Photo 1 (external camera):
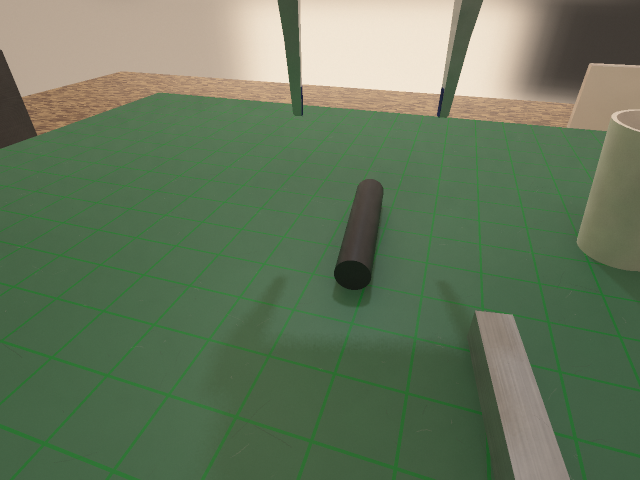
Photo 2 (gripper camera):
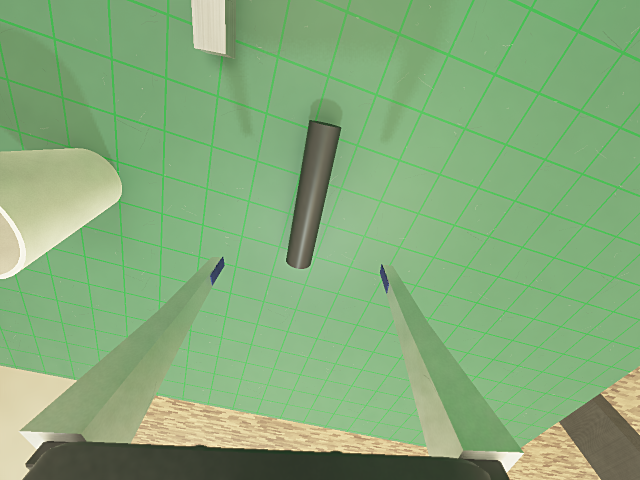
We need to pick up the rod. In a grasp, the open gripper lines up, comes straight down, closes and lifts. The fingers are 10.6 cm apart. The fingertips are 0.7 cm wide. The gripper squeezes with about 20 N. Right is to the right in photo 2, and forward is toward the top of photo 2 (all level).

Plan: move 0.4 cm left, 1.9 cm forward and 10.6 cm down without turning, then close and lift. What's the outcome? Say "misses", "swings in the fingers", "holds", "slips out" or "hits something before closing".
holds

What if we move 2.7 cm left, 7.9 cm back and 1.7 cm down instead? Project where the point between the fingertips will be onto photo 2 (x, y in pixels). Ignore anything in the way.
[276, 327]

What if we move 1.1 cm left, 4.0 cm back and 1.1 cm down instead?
[291, 299]

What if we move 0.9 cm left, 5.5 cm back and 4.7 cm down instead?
[298, 285]

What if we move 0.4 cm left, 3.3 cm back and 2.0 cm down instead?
[300, 284]

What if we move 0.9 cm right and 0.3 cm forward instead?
[315, 261]

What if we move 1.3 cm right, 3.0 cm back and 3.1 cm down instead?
[322, 273]

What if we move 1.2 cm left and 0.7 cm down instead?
[285, 259]

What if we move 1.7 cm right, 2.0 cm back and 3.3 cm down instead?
[327, 262]
